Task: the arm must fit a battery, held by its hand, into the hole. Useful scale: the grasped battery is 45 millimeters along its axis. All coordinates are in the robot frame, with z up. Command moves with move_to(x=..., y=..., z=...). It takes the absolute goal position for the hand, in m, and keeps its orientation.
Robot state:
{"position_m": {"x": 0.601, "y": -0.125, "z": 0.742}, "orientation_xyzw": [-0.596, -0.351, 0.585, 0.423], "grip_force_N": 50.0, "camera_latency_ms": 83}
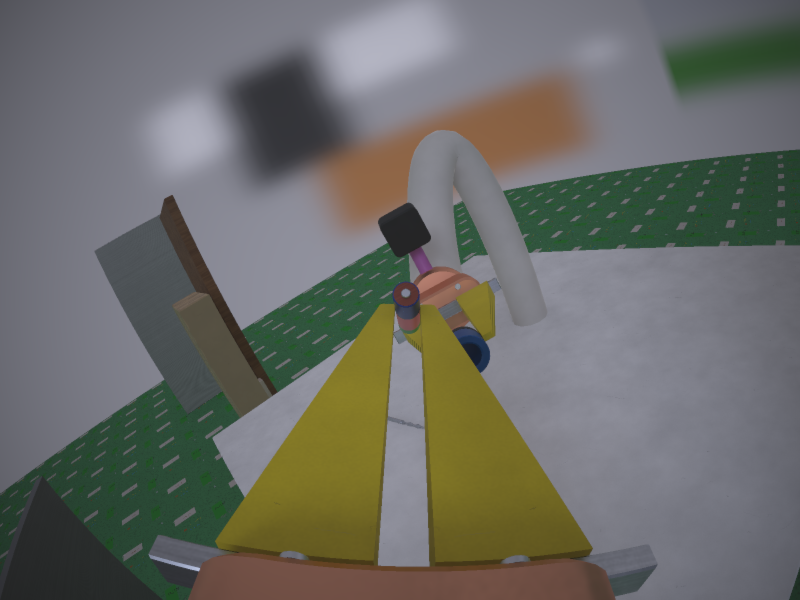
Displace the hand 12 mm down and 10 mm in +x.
move_to(x=0.611, y=-0.125, z=0.730)
